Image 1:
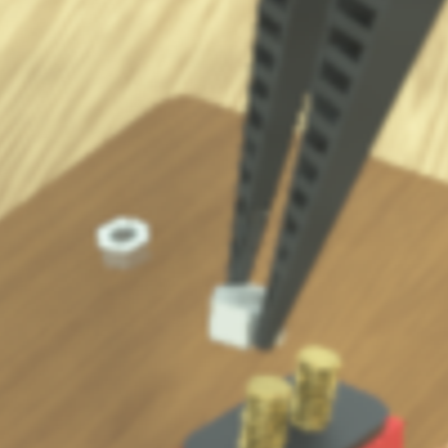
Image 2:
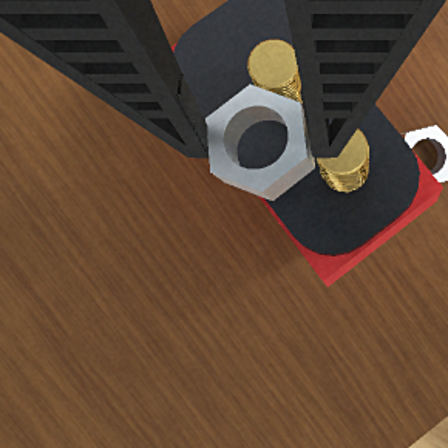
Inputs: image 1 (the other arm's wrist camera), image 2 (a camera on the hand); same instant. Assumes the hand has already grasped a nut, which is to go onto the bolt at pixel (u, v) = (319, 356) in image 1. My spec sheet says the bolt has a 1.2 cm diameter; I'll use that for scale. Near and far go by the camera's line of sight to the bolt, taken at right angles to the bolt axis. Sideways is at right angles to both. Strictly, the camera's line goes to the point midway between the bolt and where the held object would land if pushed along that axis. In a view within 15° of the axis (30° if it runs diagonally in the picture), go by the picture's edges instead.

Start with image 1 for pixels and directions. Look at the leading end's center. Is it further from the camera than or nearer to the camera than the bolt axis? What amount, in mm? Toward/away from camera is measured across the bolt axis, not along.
Nearer, 9.0 mm

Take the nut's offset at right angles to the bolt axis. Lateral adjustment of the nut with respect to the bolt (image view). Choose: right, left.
Right

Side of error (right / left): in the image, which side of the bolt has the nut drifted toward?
Left

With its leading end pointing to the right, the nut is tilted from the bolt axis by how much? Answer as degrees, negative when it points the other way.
2
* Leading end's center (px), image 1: (247, 334)
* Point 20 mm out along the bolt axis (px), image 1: (330, 289)
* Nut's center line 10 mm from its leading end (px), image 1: (250, 298)
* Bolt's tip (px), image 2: (273, 62)
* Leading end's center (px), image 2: (267, 149)
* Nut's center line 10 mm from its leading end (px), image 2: (255, 137)
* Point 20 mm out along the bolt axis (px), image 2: (260, 26)
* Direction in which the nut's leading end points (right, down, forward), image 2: [0.09, 0.24, 0.97]
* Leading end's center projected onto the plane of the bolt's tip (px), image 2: (271, 158)
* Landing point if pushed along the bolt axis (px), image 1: (244, 359)
